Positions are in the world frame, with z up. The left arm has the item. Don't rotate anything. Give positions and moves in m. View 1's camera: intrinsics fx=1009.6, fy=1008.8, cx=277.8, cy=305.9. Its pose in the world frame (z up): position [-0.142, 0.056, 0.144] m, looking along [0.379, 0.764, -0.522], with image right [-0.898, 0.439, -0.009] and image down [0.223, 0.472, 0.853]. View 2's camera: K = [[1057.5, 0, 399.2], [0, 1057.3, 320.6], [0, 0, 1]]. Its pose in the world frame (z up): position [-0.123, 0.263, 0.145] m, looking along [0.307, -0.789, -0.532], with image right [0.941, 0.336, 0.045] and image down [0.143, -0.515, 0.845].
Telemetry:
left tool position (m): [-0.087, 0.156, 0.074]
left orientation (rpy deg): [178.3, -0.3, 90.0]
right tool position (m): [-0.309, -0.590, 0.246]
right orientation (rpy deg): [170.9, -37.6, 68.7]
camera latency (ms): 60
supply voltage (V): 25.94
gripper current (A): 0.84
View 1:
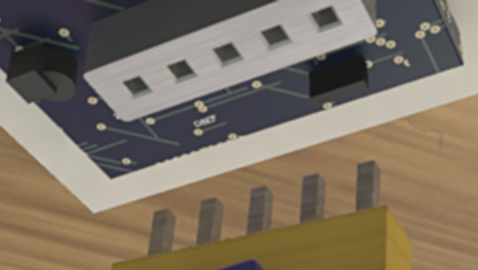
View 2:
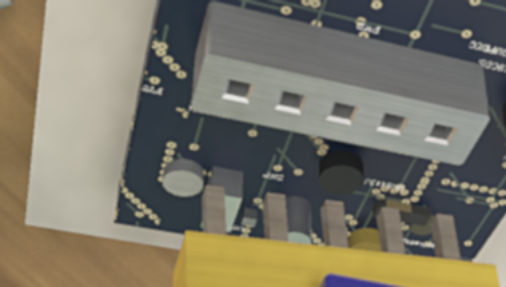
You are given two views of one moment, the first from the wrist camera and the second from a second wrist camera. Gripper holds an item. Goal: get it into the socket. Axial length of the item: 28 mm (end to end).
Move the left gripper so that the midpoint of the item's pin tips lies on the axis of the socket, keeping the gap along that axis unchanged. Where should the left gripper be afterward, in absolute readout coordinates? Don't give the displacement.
[-0.083, 0.150, 0.074]
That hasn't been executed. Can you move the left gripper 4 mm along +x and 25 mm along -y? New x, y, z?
[-0.083, 0.131, 0.074]
